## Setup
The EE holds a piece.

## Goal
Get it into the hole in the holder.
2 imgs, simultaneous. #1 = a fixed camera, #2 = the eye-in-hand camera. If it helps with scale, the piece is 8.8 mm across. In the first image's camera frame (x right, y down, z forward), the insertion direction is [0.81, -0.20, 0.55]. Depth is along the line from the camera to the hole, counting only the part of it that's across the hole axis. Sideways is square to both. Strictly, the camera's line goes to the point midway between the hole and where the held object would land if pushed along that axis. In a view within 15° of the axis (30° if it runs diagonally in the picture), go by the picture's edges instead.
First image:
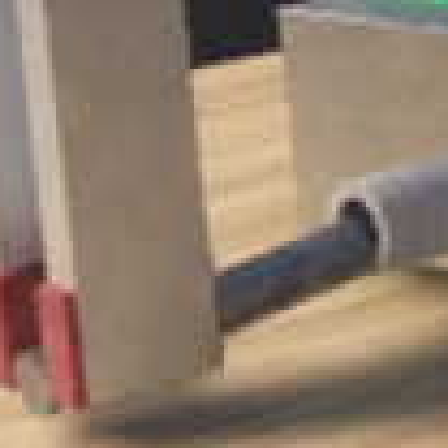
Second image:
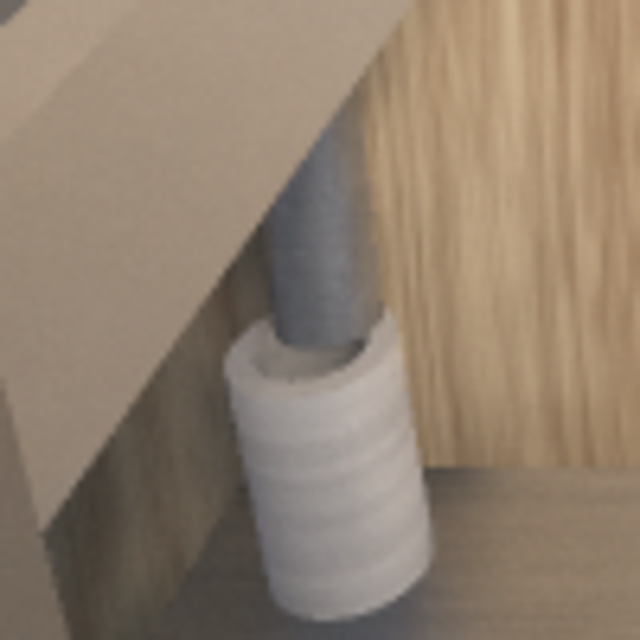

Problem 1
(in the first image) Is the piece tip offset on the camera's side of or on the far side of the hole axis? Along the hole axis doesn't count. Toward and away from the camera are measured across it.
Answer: Far side
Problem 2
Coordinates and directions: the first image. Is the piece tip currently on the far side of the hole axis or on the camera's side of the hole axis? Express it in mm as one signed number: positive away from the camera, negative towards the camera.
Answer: 1.3
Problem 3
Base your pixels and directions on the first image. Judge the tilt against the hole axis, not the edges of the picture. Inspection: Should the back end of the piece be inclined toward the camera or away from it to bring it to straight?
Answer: The back end should be inclined 2° toward the camera.
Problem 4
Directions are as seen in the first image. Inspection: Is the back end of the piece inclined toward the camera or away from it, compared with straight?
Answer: The back end is inclined 2° away from the camera.
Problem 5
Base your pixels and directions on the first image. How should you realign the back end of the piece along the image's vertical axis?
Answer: Tilt it up
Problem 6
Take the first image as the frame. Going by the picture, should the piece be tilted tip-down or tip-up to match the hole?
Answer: tip-down
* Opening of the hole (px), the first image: [358, 229]
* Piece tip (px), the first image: [353, 247]
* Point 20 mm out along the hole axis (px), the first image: [243, 260]
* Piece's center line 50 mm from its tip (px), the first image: [64, 371]
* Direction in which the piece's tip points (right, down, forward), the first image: [0.79, -0.32, 0.52]
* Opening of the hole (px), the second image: [311, 347]
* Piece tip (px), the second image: [329, 322]
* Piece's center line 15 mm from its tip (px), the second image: [311, 163]
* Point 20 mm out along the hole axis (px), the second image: [273, 146]
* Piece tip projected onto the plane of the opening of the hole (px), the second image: [330, 328]
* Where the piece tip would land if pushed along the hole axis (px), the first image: [356, 246]
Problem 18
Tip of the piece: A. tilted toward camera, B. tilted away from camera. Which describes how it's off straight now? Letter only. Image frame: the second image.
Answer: A
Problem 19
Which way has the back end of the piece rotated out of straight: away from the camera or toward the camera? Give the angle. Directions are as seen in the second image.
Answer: Away from the camera, 6°
